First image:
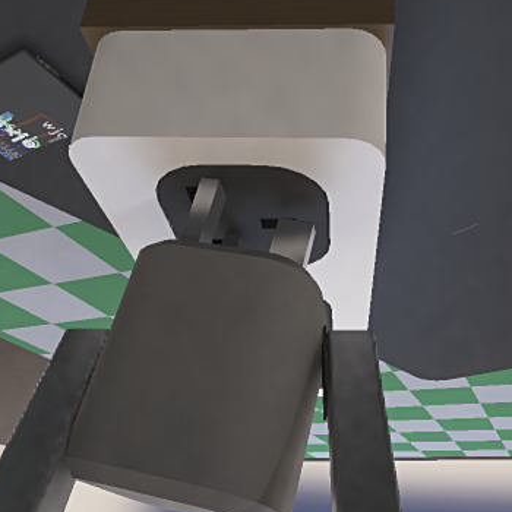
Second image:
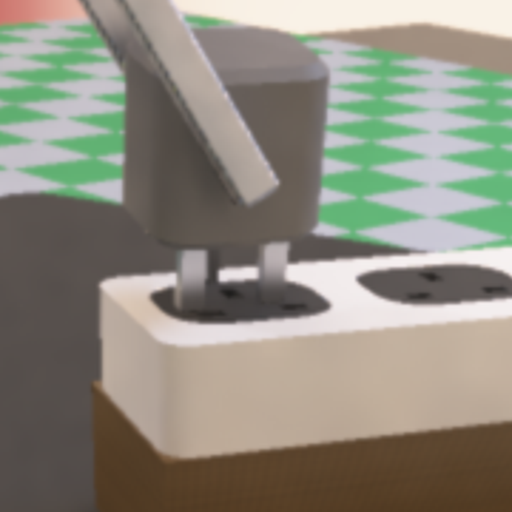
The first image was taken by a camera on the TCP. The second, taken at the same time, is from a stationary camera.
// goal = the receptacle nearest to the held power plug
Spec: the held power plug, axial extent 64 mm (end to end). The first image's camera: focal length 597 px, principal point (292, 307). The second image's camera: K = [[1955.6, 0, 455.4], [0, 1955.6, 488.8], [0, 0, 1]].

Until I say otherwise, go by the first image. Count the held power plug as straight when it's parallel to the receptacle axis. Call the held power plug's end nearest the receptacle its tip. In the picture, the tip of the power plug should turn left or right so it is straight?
left

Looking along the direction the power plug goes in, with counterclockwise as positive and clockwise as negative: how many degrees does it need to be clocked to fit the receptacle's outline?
-3°

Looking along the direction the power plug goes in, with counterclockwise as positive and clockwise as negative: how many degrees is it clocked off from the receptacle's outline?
3°

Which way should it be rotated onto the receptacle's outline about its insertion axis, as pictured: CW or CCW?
CW

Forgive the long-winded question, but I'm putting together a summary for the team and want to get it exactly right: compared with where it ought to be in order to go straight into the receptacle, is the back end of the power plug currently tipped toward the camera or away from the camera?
Away

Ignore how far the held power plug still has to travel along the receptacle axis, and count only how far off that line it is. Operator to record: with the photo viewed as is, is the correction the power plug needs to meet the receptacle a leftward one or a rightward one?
Leftward

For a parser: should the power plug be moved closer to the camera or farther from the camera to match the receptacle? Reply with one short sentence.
It should be moved farther from the camera.

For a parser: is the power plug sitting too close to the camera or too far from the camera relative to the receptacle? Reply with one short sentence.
It is too close to the camera.
